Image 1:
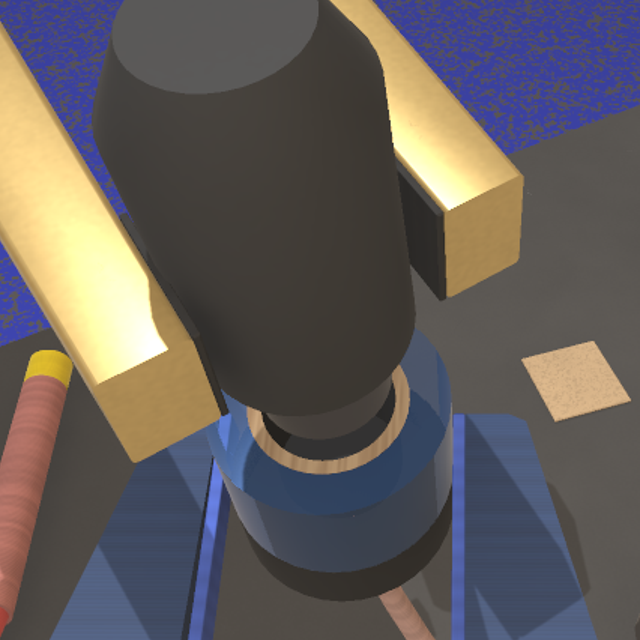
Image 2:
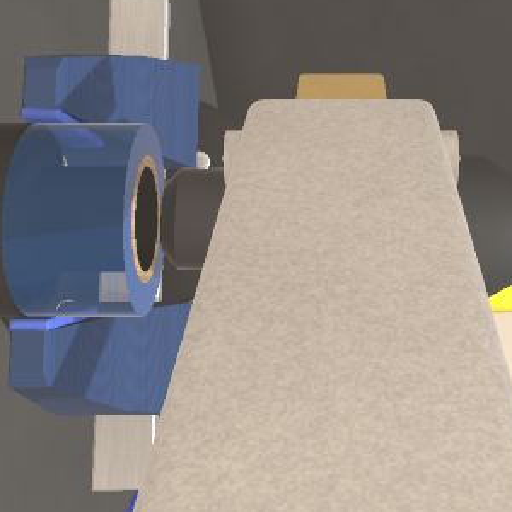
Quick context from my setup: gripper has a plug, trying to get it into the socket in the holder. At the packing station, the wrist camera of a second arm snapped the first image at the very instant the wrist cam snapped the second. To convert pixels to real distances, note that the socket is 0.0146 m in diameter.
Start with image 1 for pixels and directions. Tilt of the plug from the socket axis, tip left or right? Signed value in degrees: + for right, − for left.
+2
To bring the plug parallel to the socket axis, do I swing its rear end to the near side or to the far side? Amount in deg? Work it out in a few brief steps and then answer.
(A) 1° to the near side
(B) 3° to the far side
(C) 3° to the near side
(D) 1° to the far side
If it were straight, the plug would be seen about 33° from end-on
It's seen about 30° from end-on
Its rear end leans 33 - 30 = 3° to the near side, so its tip points to the far side
Answer: B
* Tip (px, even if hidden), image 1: [327, 387]
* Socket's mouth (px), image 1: [328, 400]
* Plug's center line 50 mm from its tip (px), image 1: [219, 29]
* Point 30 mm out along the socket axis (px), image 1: [289, 218]
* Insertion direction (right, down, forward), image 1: [0.02, 0.61, 0.80]
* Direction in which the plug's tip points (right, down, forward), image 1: [0.05, 0.55, 0.83]
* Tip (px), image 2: [165, 217]
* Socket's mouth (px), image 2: [146, 218]
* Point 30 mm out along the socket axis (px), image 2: [362, 218]
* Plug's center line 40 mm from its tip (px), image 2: [450, 226]
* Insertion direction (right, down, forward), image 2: [-1.00, 0.00, 0.00]
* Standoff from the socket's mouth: 2.6 mm
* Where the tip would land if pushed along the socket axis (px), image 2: [146, 217]
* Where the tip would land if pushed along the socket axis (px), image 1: [330, 400]
